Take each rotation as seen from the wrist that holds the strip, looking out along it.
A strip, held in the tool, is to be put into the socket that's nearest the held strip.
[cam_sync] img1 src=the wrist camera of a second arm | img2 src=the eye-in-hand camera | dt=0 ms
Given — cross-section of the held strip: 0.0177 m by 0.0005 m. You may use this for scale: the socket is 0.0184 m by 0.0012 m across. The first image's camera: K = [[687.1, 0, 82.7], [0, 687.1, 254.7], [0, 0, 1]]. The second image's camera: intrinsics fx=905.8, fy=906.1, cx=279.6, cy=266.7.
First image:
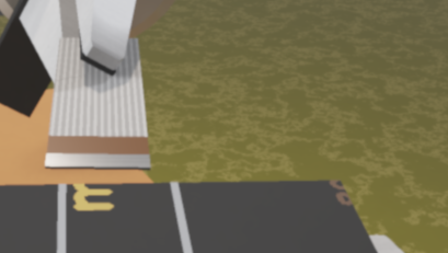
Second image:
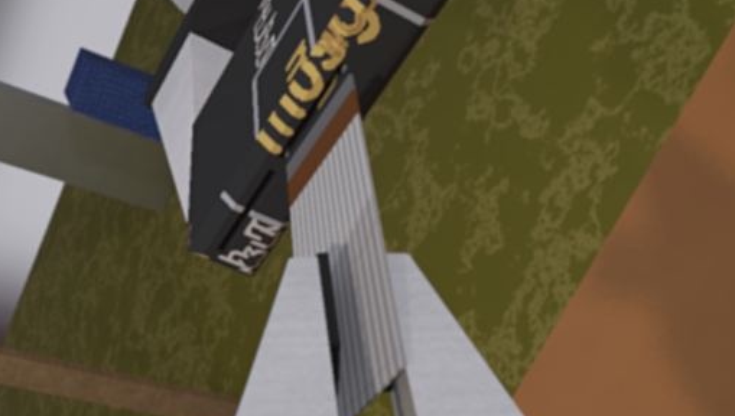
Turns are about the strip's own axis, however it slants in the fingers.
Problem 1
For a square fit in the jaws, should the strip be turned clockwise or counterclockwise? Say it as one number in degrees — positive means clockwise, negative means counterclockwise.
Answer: -30
